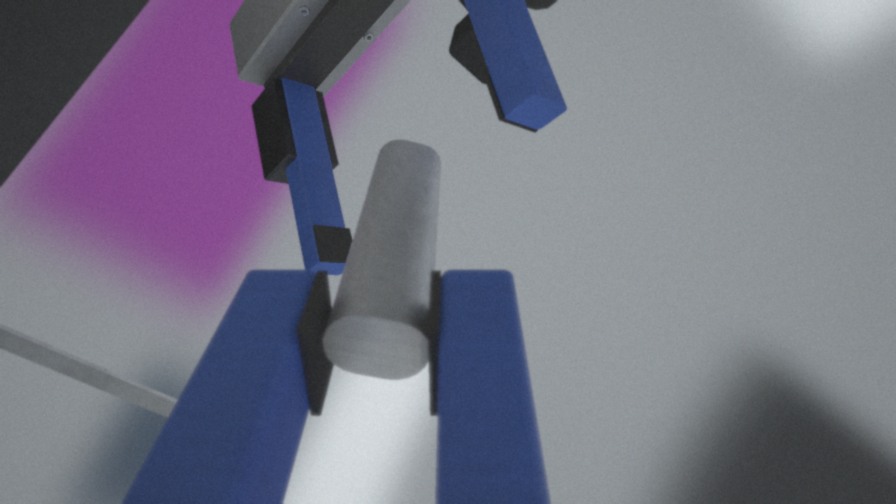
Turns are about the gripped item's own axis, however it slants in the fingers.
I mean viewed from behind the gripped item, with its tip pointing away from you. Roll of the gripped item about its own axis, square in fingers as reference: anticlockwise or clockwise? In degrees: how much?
14° clockwise

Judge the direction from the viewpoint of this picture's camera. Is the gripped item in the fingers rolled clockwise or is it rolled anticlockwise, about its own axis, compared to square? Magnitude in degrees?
14° clockwise

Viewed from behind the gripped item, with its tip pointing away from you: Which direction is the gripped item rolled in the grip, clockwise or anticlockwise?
Clockwise

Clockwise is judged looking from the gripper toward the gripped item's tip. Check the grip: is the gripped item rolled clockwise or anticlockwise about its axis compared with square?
Clockwise
